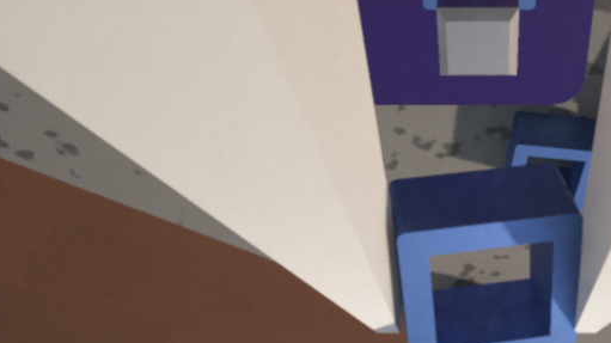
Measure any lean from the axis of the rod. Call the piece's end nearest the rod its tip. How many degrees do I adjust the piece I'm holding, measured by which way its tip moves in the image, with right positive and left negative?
10°
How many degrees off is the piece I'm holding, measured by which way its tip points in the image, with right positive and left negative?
-10°
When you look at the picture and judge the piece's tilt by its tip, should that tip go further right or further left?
The tip should go further right.
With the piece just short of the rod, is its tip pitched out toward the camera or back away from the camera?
Back away from the camera
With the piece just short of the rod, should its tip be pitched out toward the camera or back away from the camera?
Out toward the camera
